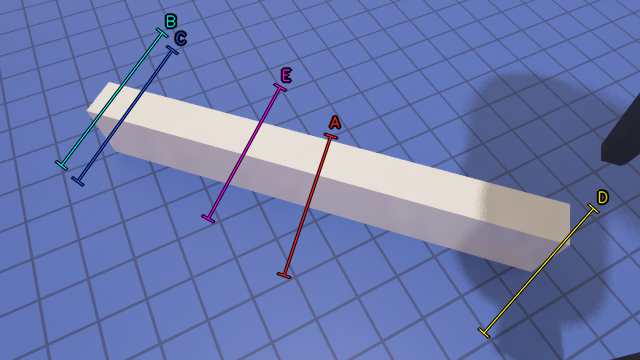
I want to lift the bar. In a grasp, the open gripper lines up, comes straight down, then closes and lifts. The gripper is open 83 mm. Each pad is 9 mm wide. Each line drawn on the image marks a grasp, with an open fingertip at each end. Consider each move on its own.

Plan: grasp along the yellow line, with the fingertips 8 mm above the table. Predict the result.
It slips out as the fingers close.

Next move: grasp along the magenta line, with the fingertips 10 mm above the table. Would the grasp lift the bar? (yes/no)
yes

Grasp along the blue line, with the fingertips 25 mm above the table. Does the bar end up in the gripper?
Yes
